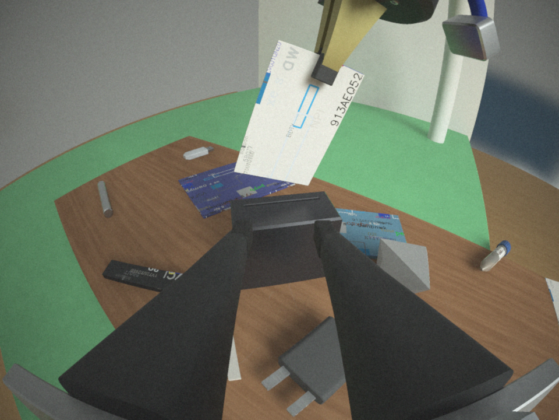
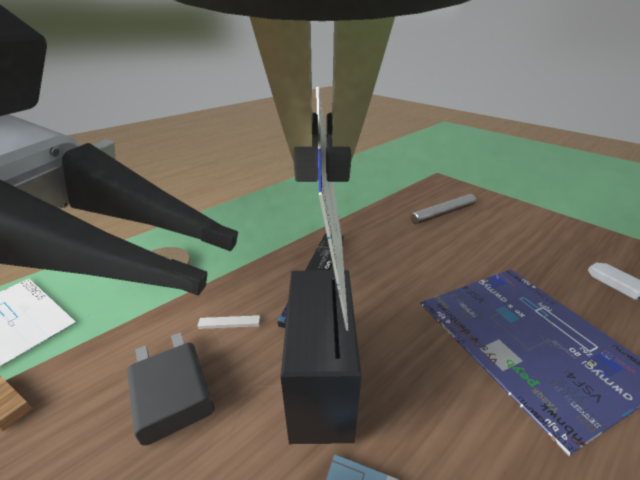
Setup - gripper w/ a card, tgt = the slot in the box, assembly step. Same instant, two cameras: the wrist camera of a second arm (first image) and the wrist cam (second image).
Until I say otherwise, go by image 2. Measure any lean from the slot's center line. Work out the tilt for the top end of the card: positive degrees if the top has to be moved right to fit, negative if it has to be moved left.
+7°
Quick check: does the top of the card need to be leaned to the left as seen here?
No.
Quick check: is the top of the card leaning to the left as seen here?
Yes.
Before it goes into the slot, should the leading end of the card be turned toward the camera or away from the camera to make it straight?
toward
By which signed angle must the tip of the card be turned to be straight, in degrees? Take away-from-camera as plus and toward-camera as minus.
-18°
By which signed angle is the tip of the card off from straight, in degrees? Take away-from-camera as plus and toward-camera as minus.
+18°
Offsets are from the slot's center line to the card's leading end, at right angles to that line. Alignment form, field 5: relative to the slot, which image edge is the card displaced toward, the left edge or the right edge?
Right edge
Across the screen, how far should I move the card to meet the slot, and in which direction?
3.6 mm to the left
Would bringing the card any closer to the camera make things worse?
No
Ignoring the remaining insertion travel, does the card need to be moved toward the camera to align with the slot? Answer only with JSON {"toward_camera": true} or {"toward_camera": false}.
{"toward_camera": true}
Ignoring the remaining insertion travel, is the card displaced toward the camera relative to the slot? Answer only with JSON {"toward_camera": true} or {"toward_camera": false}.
{"toward_camera": false}
